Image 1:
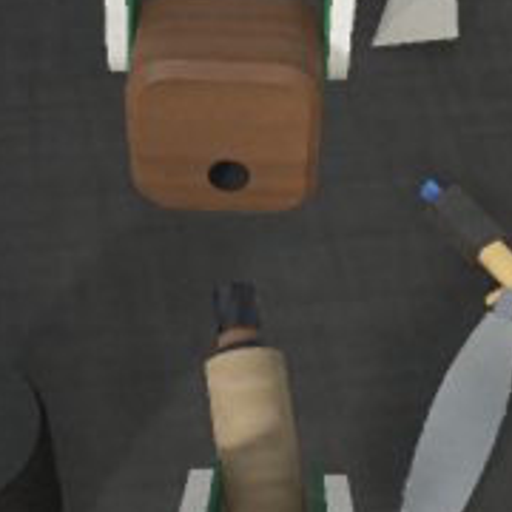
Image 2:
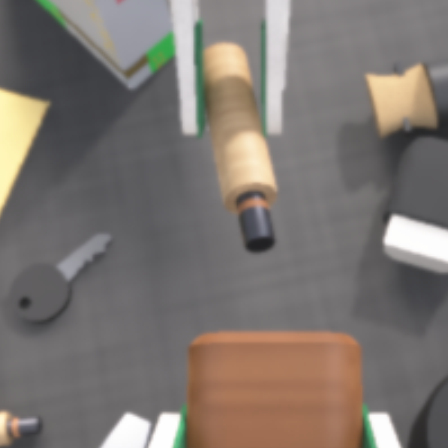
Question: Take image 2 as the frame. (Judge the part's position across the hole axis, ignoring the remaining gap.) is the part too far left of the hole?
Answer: yes
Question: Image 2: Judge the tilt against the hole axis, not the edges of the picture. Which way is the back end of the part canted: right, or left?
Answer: It's canted left.
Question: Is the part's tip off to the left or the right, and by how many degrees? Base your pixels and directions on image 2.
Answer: The right, 10°
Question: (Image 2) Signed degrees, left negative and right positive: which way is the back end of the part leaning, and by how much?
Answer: -10°
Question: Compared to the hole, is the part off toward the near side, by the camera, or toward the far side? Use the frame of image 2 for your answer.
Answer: Toward the far side, 3.1 mm.
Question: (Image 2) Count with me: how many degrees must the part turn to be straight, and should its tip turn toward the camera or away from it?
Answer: 18 degrees, away from the camera.
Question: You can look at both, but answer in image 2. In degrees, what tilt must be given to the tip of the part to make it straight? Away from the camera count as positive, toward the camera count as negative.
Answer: +18°
